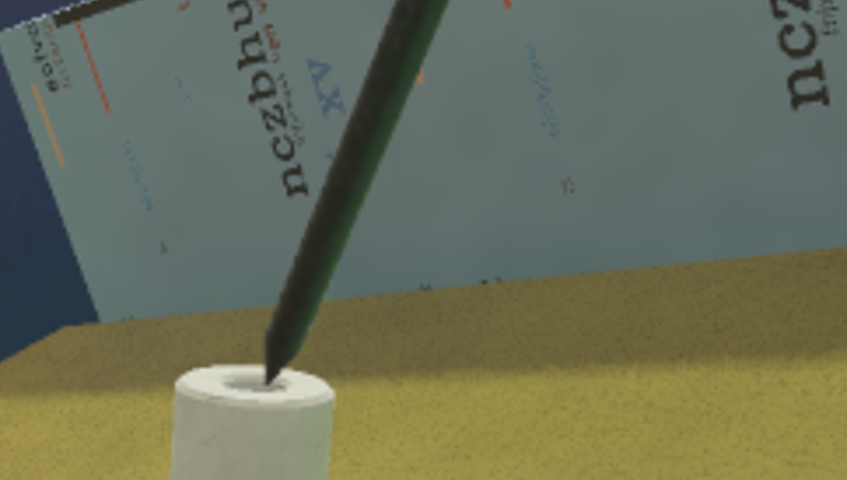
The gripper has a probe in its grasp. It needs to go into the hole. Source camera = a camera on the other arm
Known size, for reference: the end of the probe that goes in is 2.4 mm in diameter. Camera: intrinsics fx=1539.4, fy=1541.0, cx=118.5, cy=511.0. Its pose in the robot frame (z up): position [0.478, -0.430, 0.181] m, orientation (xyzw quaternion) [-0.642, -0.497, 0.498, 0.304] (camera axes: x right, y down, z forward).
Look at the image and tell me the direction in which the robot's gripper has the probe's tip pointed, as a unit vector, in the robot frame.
[-0.51, -0.47, -0.72]
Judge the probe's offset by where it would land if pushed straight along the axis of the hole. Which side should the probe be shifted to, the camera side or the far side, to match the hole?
The far side, 5.3 mm.
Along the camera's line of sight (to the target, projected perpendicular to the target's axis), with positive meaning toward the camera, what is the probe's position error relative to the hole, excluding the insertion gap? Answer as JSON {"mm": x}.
{"mm": 5.3}
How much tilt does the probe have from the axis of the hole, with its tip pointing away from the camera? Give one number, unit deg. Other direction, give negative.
31
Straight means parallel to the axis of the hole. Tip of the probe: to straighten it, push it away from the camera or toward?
Toward
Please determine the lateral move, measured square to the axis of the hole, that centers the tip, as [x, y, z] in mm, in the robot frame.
[-5.4, -0.1, -0.1]
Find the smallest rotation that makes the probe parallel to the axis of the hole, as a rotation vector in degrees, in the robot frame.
[10, -30, 12]
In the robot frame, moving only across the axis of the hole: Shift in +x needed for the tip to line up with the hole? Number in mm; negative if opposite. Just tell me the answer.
-5.4
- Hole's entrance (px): (254, 382)
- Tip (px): (266, 383)
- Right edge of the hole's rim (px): (288, 384)
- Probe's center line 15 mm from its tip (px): (345, 188)
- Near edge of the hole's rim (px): (254, 390)
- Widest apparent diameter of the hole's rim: 66 px
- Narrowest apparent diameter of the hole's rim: 15 px
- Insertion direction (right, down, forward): [-0.04, 0.95, 0.31]
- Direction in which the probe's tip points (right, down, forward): [-0.20, 0.62, 0.76]
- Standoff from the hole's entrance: 1.2 mm
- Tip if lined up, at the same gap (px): (256, 363)
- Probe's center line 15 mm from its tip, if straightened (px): (284, 125)
